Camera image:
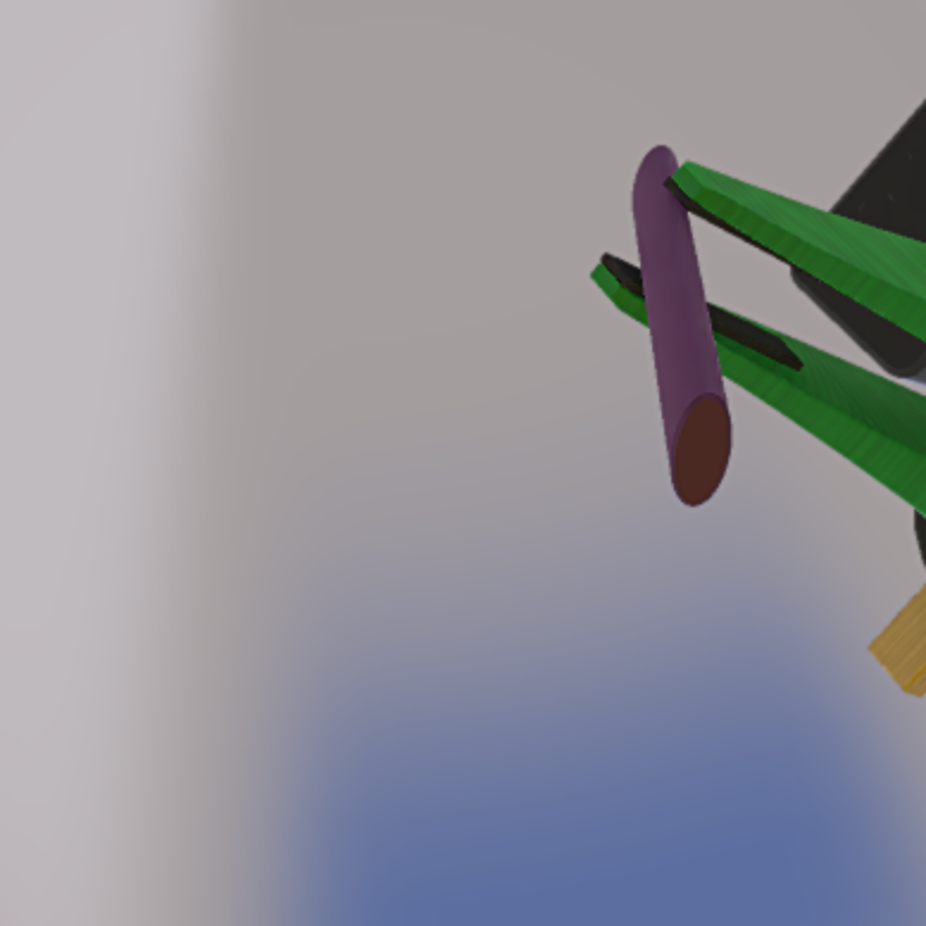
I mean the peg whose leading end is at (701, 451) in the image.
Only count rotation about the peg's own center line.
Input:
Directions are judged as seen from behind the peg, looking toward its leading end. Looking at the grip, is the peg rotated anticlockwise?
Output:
no
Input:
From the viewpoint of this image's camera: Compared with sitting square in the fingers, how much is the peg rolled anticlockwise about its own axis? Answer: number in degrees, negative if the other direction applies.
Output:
31
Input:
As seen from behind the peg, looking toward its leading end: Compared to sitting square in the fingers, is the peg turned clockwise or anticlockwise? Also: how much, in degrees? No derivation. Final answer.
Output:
31 deg clockwise
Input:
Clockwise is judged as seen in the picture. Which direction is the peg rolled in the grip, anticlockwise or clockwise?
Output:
anticlockwise
